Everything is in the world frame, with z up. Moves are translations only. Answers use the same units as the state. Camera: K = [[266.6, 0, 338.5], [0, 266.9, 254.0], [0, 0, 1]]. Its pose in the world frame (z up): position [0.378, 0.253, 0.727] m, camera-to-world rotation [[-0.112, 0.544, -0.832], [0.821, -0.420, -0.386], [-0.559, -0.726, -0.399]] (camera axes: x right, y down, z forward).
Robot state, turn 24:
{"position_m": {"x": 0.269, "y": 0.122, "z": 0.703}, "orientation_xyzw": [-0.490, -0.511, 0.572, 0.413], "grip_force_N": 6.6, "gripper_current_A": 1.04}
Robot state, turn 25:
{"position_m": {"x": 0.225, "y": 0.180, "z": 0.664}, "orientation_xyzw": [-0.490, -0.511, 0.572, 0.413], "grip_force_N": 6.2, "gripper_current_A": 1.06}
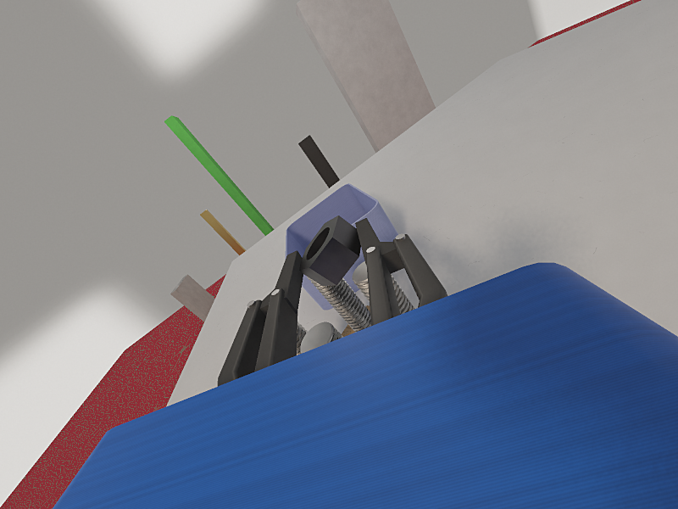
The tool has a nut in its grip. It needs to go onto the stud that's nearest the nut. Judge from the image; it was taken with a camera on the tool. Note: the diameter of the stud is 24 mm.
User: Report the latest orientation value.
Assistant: [-0.490, -0.511, 0.572, 0.413]
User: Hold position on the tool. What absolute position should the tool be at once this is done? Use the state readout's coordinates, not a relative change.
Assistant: {"x": 0.225, "y": 0.180, "z": 0.664}
